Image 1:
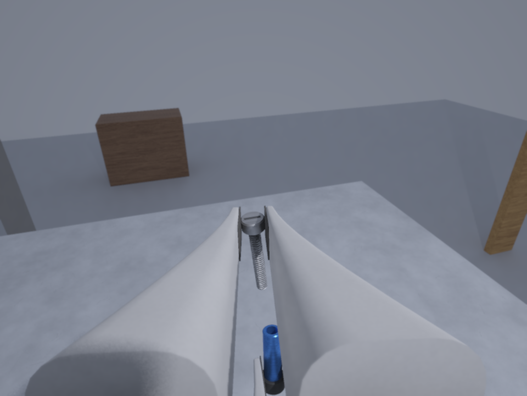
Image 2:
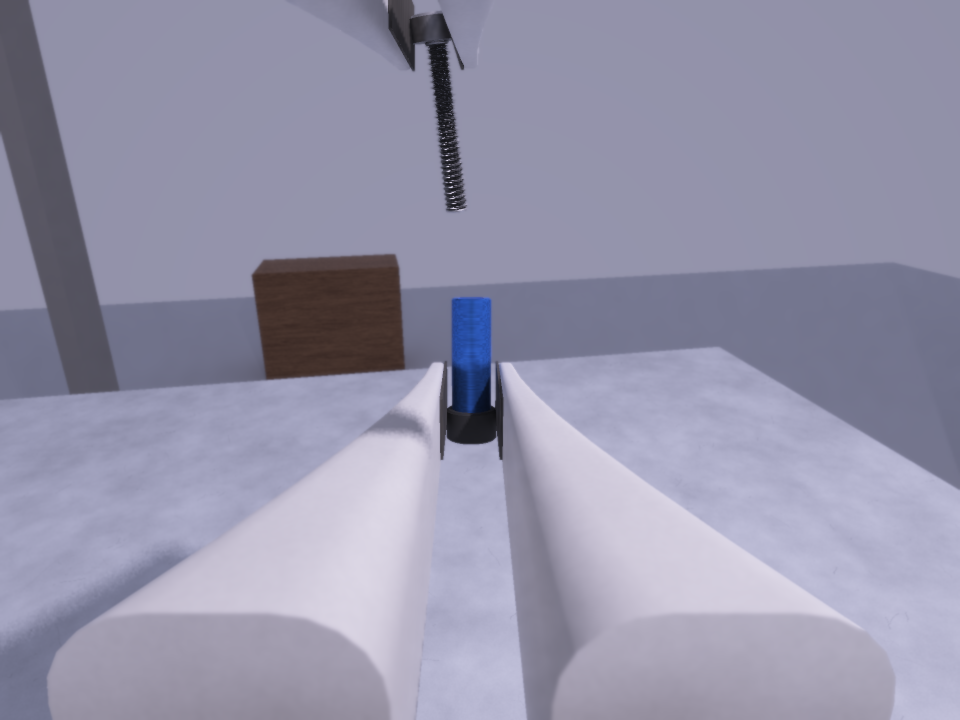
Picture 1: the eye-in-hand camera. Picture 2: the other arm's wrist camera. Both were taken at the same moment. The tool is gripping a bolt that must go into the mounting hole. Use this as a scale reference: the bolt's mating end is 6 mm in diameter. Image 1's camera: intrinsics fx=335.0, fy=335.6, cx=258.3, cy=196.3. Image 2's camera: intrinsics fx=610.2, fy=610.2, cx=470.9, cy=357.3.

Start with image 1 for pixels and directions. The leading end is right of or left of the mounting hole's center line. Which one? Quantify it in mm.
left, 4.7 mm

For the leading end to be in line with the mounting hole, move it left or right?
right

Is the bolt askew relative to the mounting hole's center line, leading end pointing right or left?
right

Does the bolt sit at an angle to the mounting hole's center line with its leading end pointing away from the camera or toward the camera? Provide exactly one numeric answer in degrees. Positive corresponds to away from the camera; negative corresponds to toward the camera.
16.4

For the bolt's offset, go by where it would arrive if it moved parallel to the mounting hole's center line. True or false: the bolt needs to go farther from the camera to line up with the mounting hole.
False

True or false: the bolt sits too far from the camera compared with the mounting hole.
True
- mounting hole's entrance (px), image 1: (272, 330)
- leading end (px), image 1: (262, 286)
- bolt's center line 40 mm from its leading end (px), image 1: (253, 227)
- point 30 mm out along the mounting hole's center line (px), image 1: (270, 280)
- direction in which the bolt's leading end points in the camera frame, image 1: [0.11, 0.84, 0.53]
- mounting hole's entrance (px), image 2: (471, 298)
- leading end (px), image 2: (456, 210)
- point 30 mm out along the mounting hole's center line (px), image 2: (471, 176)
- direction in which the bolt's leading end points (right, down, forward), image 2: [0.11, 0.91, 0.41]
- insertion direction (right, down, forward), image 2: [0.00, 0.99, 0.15]
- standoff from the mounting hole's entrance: 22.4 mm
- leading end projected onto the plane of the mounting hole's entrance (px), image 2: (457, 296)
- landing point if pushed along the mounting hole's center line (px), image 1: (263, 322)
